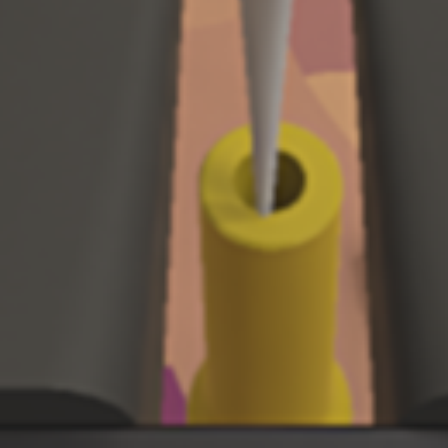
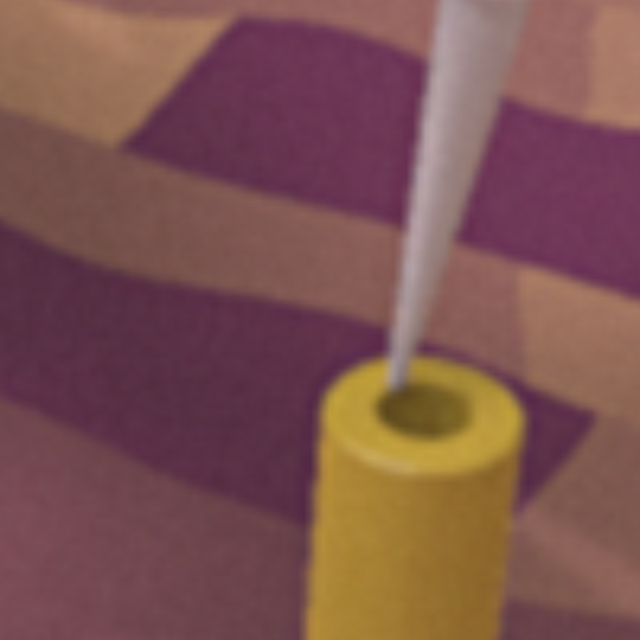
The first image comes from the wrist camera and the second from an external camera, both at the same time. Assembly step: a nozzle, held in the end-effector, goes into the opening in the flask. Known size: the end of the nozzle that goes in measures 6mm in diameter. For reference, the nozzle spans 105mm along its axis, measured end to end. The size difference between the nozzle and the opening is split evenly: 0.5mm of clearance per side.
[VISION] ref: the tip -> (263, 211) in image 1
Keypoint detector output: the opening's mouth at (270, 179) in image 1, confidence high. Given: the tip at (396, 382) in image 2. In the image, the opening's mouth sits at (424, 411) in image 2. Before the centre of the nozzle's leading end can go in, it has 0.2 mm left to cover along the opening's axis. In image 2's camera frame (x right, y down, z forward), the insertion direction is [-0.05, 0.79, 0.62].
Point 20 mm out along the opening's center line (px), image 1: (270, 39)
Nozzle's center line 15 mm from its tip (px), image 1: (264, 88)
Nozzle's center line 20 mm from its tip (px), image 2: (448, 158)
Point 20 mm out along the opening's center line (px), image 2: (448, 164)
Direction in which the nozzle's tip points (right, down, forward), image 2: [-0.14, 0.70, 0.70]
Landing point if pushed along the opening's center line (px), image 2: (396, 385)
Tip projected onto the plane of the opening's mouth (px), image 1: (263, 212)
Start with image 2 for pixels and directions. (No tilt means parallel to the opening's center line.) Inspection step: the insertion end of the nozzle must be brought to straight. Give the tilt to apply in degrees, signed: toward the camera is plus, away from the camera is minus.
6.3°
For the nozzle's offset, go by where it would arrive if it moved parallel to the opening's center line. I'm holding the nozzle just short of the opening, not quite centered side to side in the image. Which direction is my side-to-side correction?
Rightward.
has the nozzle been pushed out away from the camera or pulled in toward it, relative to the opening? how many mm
pushed out away from the camera, 3 mm
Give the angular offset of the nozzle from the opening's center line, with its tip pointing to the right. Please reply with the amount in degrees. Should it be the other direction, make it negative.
-5.9
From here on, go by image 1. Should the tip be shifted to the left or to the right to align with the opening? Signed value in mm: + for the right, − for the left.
1
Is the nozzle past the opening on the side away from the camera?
No
